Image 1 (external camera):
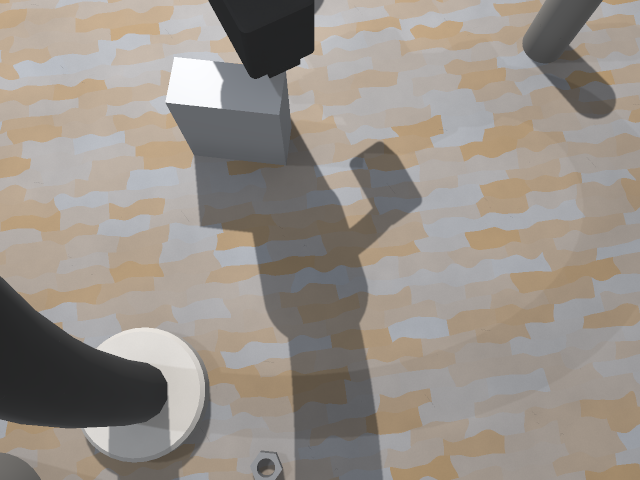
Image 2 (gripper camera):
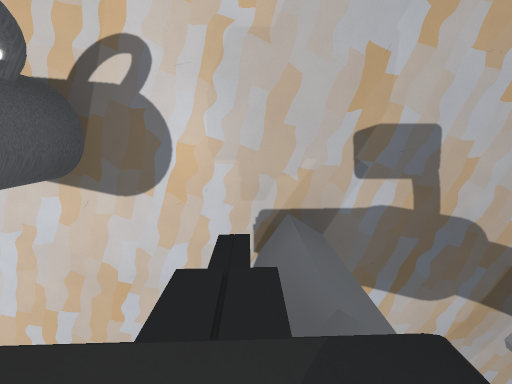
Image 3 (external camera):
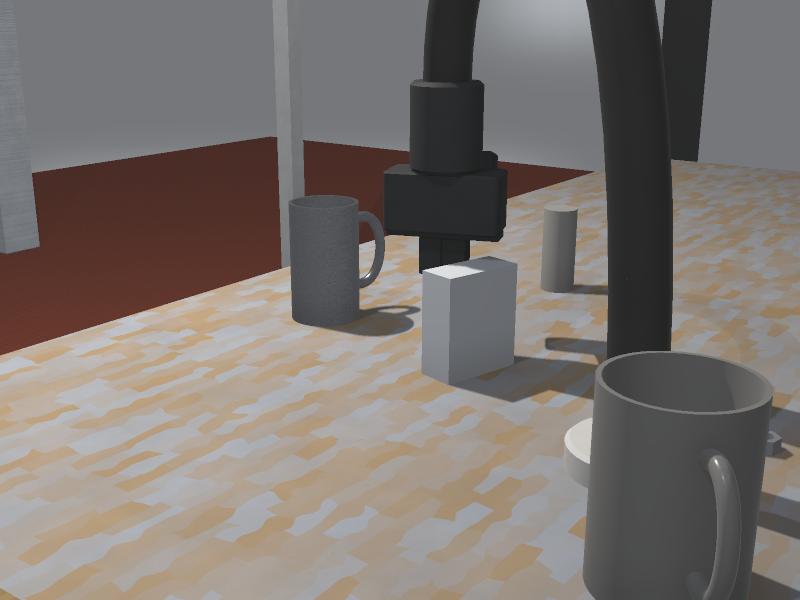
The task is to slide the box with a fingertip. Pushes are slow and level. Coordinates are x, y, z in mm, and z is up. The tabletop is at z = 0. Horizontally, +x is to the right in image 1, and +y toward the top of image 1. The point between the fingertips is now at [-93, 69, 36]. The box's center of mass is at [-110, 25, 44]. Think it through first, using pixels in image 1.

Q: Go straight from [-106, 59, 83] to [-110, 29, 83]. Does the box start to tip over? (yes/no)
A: Center of mass: [235, 116]
Path: [235, 44] to [228, 85]
The push is 83 mm up, and the edge of the base is 17 mm past the center of mass.
Tipping takes table friction over about 0.2, and most tables have more.
Answer: yes
